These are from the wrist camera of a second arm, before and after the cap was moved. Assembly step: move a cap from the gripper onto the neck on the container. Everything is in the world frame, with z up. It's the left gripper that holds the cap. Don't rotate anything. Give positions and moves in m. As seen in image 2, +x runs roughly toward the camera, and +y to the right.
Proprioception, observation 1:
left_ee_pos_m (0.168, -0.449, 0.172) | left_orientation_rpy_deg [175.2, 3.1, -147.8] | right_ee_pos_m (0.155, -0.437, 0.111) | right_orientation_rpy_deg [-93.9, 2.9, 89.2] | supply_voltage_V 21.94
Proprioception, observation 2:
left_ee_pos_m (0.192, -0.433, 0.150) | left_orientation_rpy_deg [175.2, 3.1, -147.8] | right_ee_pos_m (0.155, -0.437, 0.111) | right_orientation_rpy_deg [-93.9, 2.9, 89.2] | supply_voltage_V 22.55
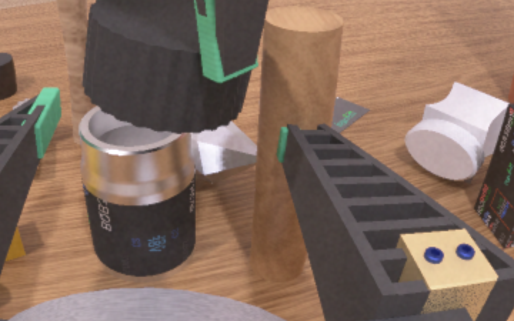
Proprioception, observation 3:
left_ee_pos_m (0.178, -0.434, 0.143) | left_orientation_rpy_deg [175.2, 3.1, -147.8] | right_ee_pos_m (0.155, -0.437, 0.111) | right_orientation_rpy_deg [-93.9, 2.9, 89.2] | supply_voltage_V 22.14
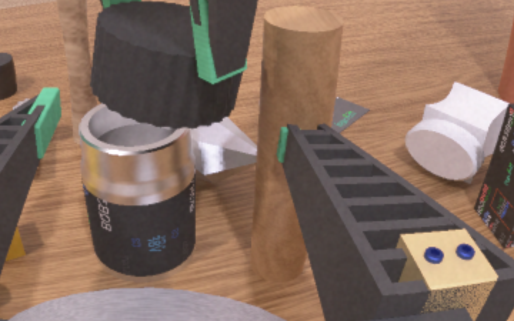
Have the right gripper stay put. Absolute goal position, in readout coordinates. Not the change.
(0.155, -0.437, 0.111)

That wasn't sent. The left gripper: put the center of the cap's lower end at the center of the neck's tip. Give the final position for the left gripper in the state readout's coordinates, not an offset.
(0.160, -0.446, 0.121)

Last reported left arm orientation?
[175.2, 3.1, -147.8]
